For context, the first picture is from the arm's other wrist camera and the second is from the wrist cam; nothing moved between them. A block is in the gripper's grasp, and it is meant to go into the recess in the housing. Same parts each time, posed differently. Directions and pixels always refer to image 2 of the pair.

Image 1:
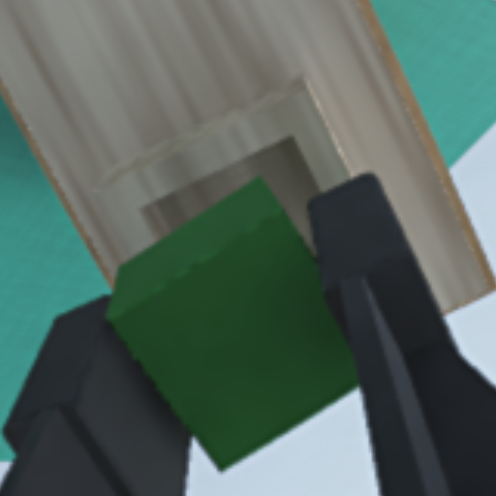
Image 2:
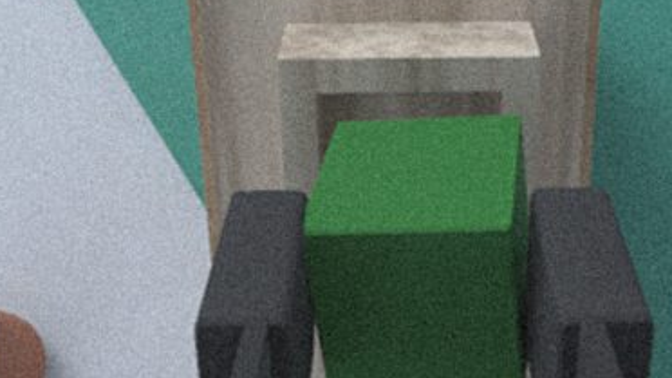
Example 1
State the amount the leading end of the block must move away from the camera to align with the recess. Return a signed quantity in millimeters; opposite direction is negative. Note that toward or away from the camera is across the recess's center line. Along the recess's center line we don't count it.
+1.8
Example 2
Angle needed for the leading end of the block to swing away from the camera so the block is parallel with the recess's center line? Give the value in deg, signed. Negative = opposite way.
+4
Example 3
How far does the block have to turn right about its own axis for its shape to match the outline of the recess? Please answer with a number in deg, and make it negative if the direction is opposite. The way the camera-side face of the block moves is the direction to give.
+6
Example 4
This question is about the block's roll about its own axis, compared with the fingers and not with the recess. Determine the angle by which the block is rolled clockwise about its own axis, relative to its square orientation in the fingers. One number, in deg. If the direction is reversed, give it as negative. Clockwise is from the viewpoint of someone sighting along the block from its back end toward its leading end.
-6
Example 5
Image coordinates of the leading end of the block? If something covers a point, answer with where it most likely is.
(438, 195)
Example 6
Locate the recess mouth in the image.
(409, 175)
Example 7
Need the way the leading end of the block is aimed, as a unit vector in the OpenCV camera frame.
[0.14, -0.48, 0.87]
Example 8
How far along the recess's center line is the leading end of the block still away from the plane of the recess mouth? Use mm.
10.5 mm

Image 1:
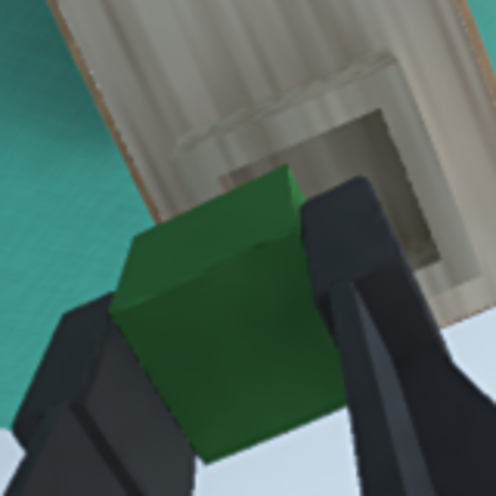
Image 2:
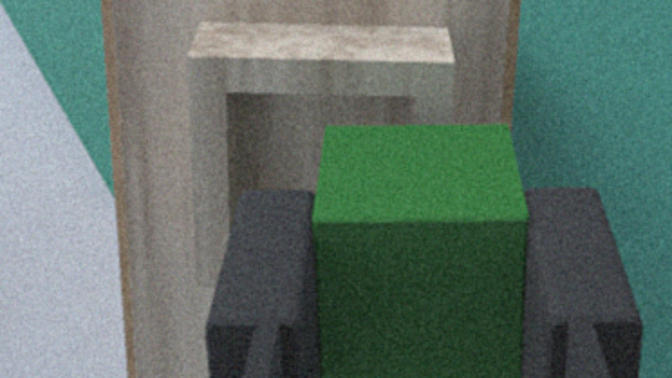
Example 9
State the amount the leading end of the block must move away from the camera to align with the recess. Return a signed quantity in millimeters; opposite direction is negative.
-0.6
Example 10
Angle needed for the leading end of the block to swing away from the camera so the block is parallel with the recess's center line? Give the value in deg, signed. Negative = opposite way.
0
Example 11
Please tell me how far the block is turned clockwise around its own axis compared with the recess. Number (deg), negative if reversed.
-3
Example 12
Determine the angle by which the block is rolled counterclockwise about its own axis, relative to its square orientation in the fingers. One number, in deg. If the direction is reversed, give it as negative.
0
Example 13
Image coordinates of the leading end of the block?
(417, 204)
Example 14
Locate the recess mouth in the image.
(320, 179)
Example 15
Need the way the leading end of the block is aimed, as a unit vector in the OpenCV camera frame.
[0.00, -0.39, 0.92]
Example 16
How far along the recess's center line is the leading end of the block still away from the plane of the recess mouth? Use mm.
7.6 mm

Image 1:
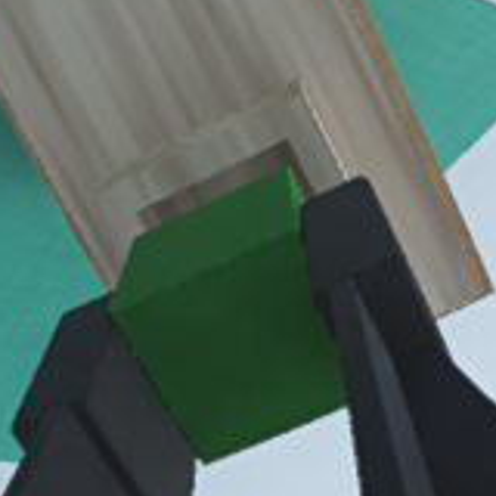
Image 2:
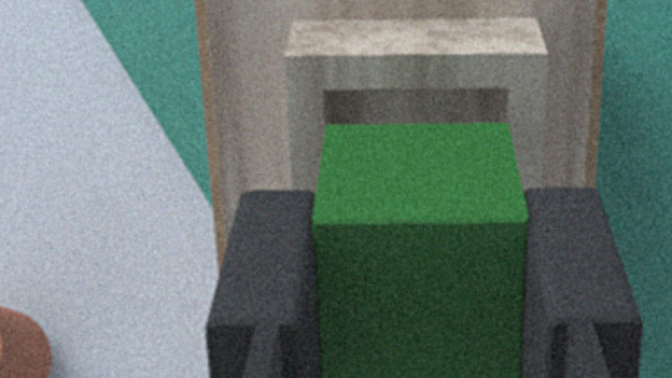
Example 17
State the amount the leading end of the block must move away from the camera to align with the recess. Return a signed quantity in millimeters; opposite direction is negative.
0.0
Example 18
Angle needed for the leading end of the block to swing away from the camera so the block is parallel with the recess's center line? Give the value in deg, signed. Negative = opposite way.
0
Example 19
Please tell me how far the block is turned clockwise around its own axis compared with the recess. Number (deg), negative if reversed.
0
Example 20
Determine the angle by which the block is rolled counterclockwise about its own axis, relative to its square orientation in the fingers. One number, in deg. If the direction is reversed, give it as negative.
0
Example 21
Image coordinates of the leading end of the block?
(417, 203)
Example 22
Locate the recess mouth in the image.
(416, 171)
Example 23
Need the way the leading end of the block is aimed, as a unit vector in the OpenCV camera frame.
[0.01, -0.41, 0.91]
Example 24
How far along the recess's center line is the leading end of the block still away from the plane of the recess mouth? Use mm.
10.7 mm
